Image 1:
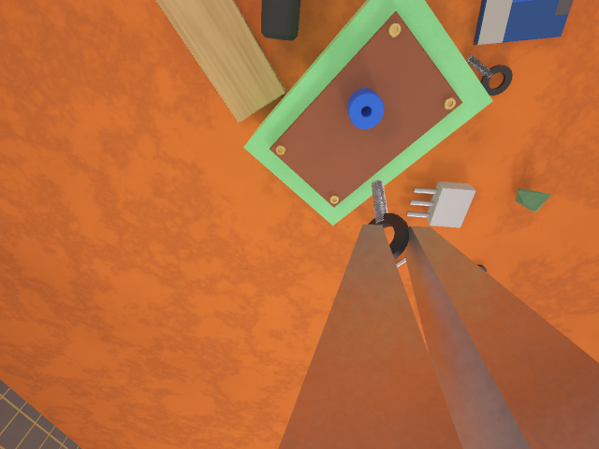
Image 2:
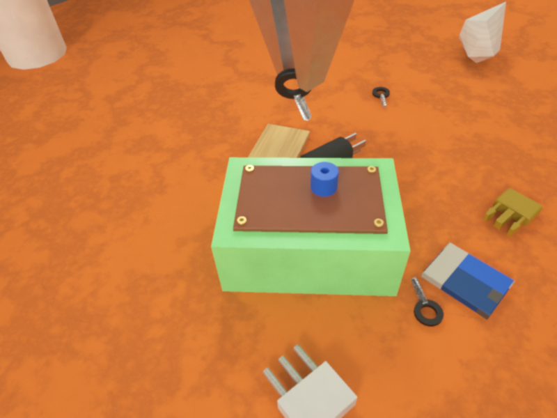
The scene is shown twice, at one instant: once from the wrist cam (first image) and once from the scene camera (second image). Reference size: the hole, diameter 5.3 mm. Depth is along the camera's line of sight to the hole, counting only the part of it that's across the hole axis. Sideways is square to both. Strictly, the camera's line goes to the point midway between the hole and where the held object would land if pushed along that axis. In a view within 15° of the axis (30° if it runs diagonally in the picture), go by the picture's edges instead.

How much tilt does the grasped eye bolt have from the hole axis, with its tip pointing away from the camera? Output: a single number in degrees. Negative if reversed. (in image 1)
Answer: -20
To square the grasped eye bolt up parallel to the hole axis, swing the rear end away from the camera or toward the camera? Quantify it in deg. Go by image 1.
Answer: toward, 20°
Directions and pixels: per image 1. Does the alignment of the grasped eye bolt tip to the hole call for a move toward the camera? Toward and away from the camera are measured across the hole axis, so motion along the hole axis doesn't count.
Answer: yes
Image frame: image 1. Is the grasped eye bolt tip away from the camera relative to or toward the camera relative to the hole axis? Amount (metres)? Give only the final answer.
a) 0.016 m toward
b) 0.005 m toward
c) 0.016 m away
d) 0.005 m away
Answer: c
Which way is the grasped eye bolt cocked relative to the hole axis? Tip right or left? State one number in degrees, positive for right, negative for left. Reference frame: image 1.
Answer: 9
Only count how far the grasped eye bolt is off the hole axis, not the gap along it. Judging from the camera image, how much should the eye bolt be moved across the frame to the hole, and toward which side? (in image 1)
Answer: 7 mm toward the right
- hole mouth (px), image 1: (366, 111)
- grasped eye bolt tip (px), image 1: (377, 183)
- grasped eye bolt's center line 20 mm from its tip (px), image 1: (382, 222)
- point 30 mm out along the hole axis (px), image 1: (373, 127)
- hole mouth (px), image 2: (324, 170)
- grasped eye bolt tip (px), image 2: (307, 117)
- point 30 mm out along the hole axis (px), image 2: (326, 134)
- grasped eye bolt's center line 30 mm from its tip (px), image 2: (291, 80)
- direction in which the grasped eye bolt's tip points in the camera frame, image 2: [0.31, 0.44, 0.84]
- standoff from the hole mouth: 0.052 m
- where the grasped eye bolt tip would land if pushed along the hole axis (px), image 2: (306, 183)
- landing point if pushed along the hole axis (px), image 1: (364, 144)
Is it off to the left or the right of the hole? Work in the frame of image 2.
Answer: left
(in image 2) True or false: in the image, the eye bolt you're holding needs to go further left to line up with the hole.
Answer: False
